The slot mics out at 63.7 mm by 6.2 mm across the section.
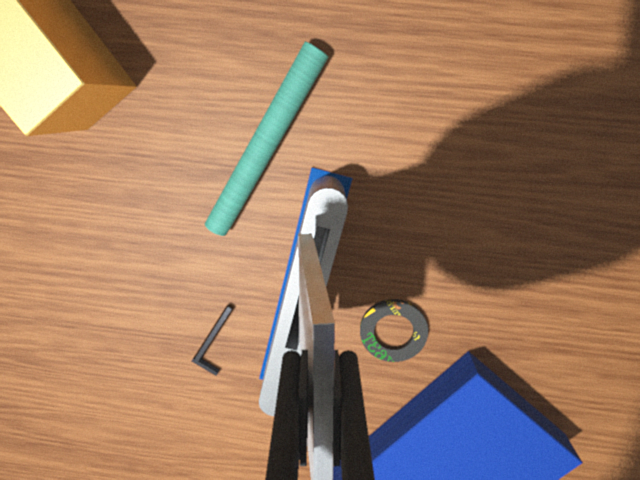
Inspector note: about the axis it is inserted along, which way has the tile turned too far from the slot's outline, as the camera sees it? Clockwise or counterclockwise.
counterclockwise

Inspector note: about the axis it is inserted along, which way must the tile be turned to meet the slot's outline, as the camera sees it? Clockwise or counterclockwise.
clockwise

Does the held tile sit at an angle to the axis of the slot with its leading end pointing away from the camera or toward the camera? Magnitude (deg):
1 deg toward
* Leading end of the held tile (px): [305, 302]
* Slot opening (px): [306, 291]
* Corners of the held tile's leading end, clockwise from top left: [297, 233], [311, 232], [312, 364], [300, 365]
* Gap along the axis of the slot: 15 mm
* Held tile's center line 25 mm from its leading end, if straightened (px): [303, 333]
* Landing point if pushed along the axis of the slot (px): [306, 288]
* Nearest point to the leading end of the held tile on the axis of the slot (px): [305, 306]
